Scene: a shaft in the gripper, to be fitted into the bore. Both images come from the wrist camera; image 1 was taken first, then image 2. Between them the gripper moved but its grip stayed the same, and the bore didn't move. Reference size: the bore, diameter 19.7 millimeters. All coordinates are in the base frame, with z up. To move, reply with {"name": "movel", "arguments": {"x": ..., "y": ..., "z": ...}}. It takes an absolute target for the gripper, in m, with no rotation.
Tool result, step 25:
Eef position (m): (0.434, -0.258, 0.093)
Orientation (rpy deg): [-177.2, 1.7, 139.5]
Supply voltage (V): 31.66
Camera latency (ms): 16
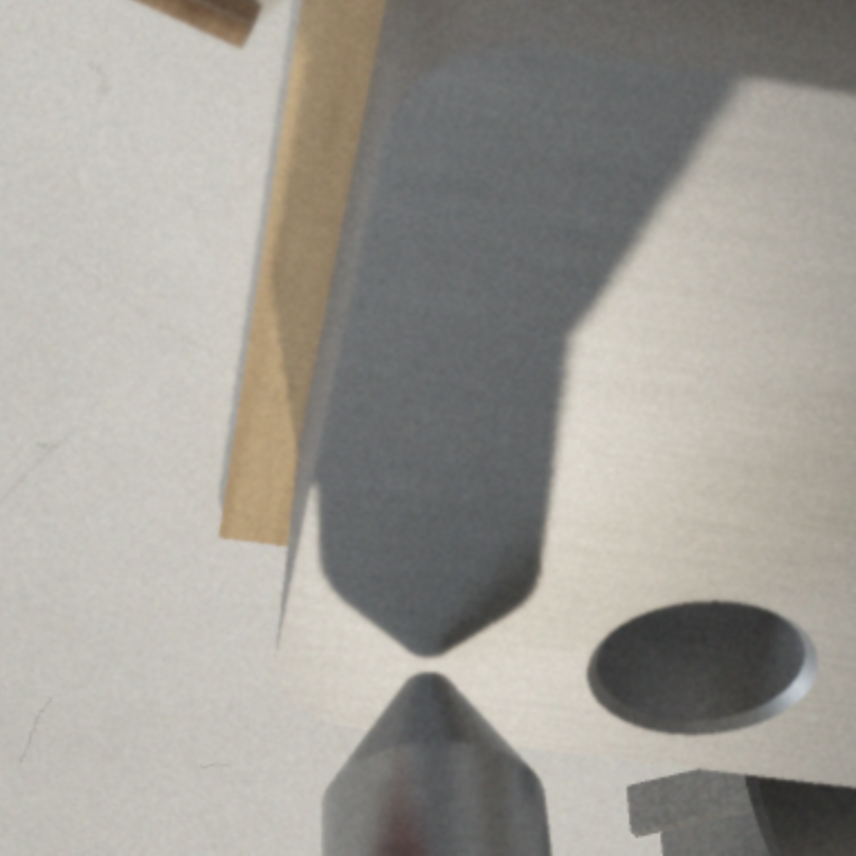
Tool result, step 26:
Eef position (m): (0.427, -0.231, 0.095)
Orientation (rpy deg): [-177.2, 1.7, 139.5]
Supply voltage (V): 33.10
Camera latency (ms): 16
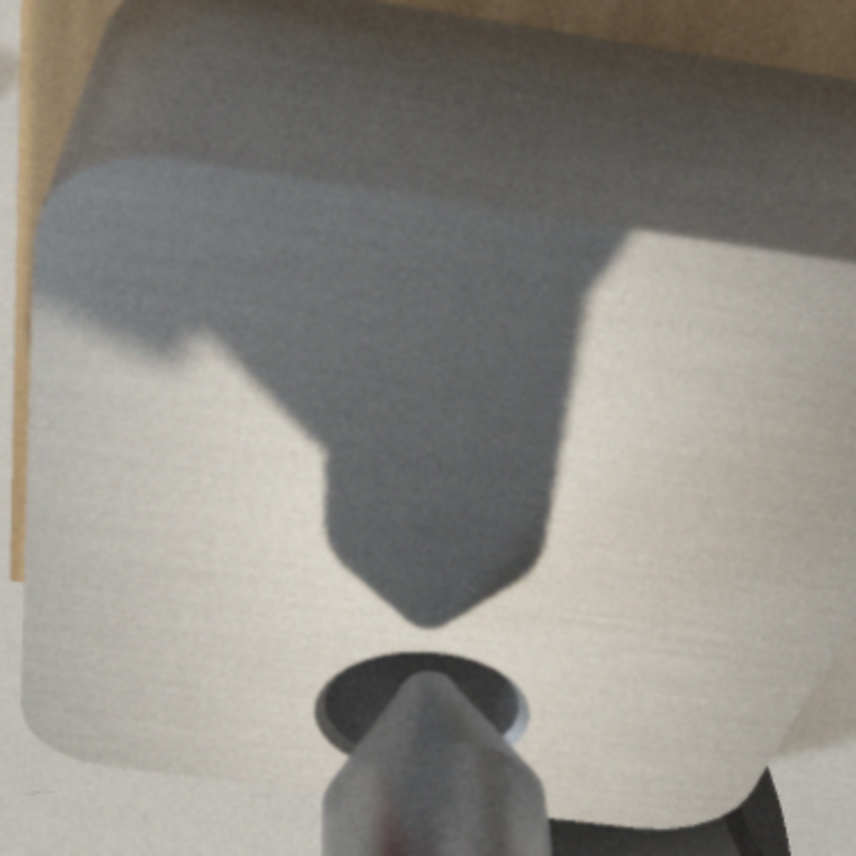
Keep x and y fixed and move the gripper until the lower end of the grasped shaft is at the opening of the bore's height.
{"name": "movel", "arguments": {"x": 0.427, "y": -0.231, "z": 0.091}}

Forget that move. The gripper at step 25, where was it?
(0.434, -0.258, 0.093)

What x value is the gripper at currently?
0.427

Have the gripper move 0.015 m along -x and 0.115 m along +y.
{"name": "movel", "arguments": {"x": 0.412, "y": -0.116, "z": 0.095}}
